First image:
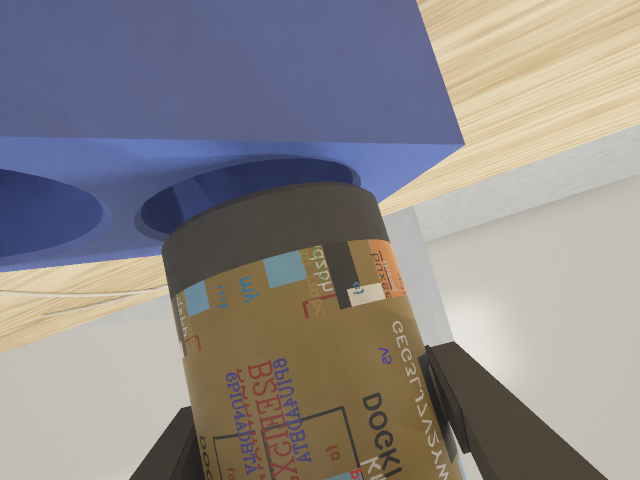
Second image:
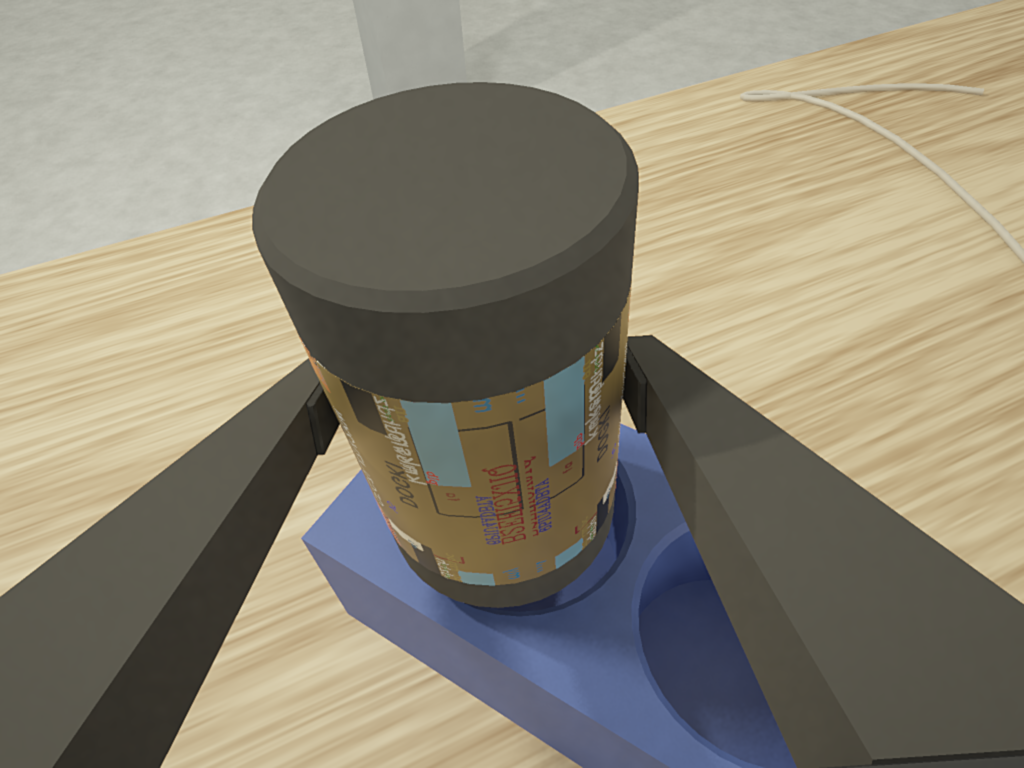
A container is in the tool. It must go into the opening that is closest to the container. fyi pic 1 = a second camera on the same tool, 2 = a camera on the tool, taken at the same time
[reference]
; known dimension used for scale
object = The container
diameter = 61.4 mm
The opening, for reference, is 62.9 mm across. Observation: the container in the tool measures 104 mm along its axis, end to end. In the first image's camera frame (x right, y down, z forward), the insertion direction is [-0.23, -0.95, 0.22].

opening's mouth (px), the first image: (253, 210)
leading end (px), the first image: (271, 225)
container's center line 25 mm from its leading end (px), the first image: (293, 310)
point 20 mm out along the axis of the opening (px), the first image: (267, 274)
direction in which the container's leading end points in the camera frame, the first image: [-0.27, -0.94, 0.22]
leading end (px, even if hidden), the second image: (502, 502)
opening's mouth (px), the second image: (520, 502)
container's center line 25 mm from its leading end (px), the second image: (493, 452)
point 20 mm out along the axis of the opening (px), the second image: (518, 464)
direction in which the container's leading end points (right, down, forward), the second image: [0.08, 0.64, 0.76]
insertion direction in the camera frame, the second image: [0.04, 0.65, 0.76]
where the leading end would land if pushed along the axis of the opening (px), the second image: (503, 515)
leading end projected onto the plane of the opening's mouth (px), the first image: (266, 202)
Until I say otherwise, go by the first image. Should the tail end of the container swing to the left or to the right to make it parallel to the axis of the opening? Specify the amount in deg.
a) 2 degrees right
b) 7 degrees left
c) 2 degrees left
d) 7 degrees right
c
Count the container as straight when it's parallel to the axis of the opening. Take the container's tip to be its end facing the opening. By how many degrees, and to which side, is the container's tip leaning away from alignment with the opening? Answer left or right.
2 degrees, left
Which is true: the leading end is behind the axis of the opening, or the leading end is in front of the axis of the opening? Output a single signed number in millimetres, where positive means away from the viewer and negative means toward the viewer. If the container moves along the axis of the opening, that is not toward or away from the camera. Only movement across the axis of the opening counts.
-4.6
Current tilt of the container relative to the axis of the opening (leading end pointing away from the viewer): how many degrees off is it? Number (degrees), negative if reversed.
0
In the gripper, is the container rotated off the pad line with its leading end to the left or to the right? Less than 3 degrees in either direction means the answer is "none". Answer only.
none
